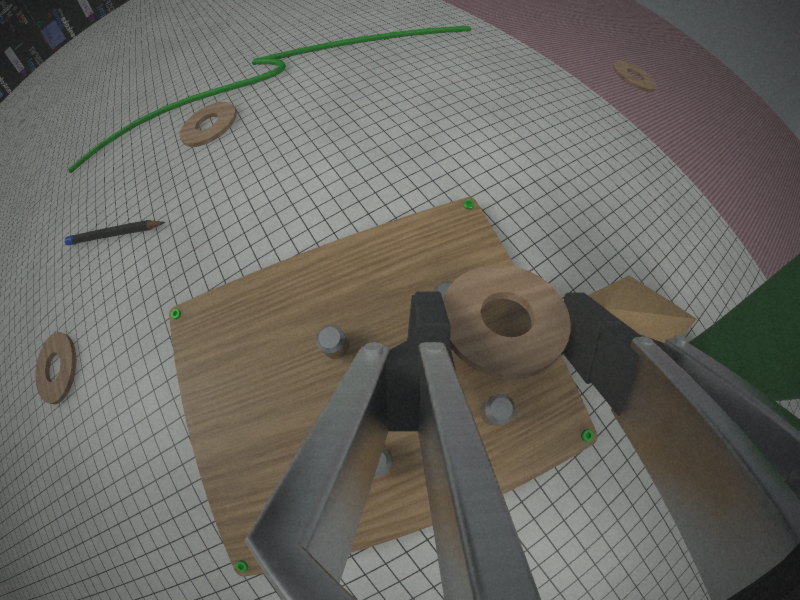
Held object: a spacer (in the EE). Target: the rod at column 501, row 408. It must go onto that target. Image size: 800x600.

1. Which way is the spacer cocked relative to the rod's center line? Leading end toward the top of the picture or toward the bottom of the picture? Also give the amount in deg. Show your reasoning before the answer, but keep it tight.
Leading end at (505, 320)
10 mm back along its center line: (510, 304)
If it were straight, that would be at (512, 311)
The difference has a component of 7.1 px toward the top of the picture
At about 2.62 px/mm, that's 7.1 / 2.62 = 2.7 mm
Its back end leans asin(2.7 / 10) = 16° that way, so its leading end points toward the bottom of the picture
Answer: 16° down
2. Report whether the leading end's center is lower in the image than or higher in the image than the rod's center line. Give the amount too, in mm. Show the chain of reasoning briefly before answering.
Leading end at (505, 320), rod at (501, 408)
Gap along the axis ≈ 11.7 mm
Pushed straight on, it lands at (498, 329)
Its miss has a component of 79.8 px toward the top of the picture
Scale that way ≈ 2.44 px/mm
Offset = 79.8 / 2.44 = 32.7 mm
Answer: 32.7 mm higher
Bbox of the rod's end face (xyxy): [490, 397, 512, 420]
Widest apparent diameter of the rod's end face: 23 px
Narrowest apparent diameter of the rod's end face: 22 px
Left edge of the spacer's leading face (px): (441, 321)
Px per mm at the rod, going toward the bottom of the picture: 2.5
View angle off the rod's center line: 15°
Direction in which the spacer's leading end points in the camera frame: [0.04, 0.60, 0.80]
